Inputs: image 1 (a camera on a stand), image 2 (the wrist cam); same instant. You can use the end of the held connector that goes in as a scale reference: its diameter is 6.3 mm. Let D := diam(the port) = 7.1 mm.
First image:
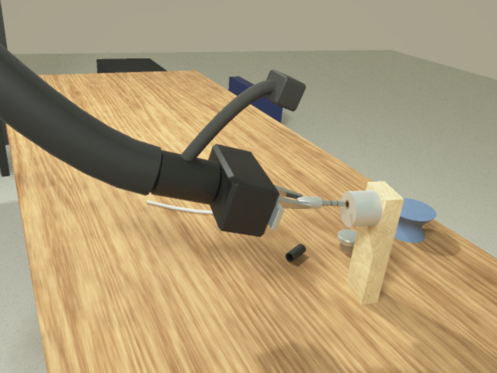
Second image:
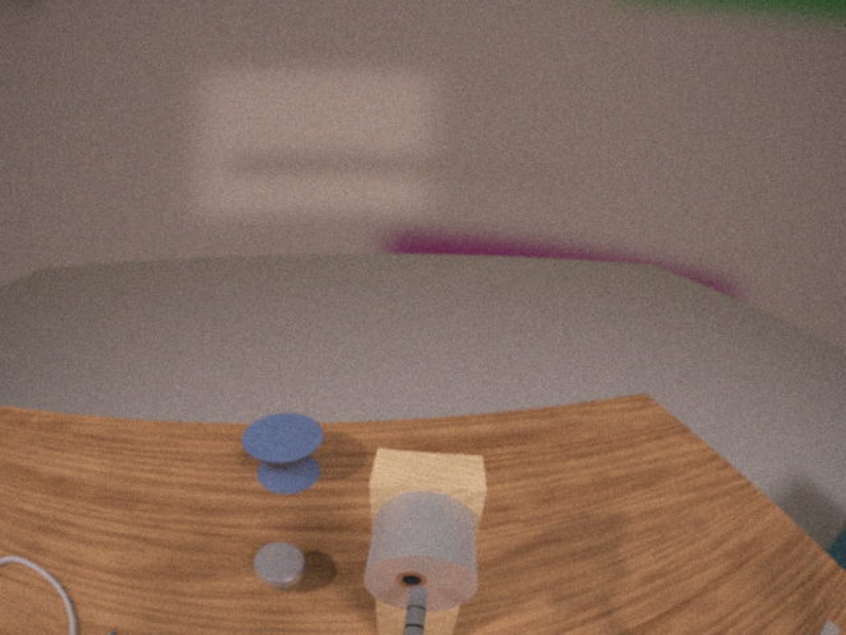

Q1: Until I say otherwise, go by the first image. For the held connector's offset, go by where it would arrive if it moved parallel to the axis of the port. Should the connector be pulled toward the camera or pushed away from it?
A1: pushed
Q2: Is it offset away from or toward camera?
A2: Toward
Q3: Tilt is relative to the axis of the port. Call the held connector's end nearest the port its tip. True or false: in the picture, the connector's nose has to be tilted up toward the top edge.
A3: True
